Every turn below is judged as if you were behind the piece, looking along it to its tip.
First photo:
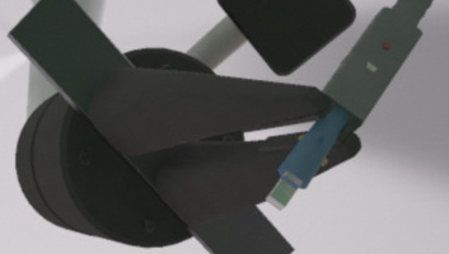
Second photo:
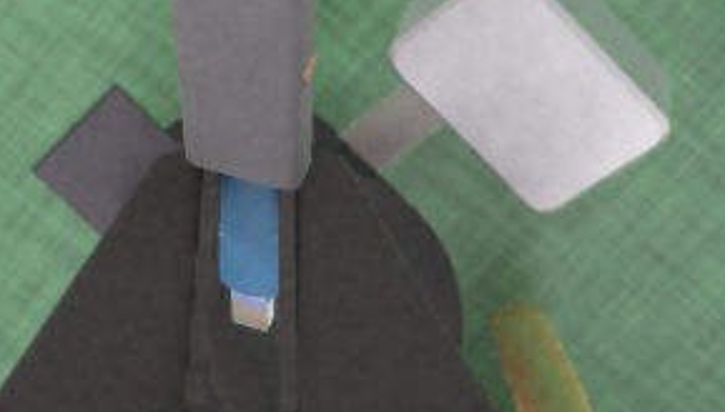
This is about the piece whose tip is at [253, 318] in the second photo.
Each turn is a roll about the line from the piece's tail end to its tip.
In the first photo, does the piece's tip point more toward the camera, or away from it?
toward
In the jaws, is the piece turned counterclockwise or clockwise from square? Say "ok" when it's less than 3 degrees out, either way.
clockwise
